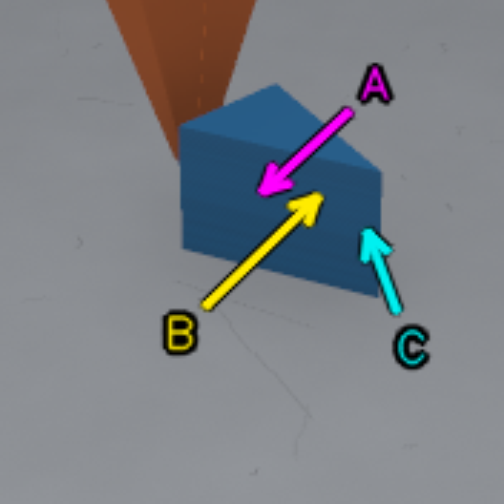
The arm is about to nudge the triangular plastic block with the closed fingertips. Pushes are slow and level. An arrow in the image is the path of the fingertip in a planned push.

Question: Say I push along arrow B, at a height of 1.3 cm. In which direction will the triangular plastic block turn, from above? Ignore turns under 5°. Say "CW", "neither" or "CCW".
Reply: CCW
